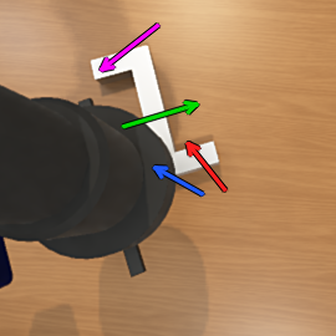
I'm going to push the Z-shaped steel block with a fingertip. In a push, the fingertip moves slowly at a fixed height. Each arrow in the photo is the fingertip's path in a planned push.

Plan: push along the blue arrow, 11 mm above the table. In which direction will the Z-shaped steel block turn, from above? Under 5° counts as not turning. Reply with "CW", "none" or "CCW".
CW
